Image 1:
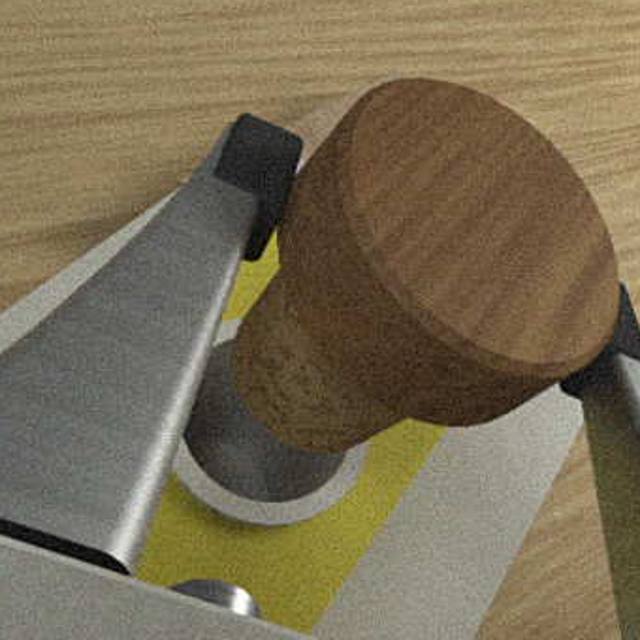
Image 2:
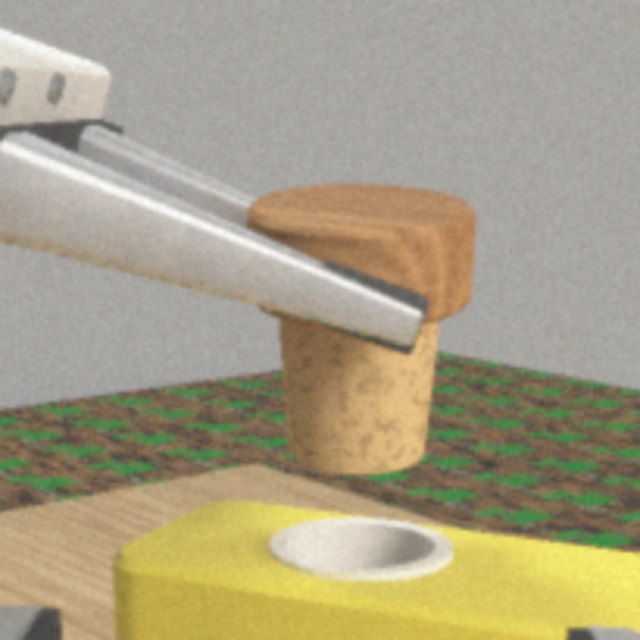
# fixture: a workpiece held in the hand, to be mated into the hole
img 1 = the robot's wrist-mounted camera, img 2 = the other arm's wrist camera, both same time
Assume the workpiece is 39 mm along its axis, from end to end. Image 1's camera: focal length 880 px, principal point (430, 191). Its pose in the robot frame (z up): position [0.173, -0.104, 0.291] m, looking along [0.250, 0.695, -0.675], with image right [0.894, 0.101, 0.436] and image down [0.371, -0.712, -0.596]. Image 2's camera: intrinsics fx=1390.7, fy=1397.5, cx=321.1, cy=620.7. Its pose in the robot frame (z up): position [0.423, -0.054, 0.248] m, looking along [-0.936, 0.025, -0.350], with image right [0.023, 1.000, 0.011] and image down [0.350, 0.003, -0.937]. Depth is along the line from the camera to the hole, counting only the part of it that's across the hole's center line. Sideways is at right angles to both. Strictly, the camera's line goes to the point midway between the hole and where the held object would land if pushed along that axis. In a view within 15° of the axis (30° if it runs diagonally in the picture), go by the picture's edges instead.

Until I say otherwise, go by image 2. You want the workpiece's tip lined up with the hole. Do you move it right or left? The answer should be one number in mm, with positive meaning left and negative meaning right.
-1

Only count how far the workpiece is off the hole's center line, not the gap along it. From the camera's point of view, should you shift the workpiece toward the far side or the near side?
The far side

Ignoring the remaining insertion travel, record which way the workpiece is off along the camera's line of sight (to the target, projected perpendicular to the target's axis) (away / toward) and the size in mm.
Toward, 1 mm

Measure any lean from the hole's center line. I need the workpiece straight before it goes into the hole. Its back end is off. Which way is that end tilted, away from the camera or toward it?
Toward the camera.
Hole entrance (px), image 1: (268, 413)
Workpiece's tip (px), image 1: (313, 368)
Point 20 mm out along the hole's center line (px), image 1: (317, 347)
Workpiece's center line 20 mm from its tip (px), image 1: (393, 298)
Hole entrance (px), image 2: (361, 544)
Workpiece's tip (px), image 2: (356, 448)
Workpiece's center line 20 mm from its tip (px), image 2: (358, 330)
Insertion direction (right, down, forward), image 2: [-0.01, 0.94, 0.35]
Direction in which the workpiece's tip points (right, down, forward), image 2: [-0.01, 0.88, 0.47]
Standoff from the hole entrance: 17 mm
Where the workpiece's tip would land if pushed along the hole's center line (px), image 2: (354, 545)
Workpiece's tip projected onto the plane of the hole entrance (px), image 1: (272, 423)
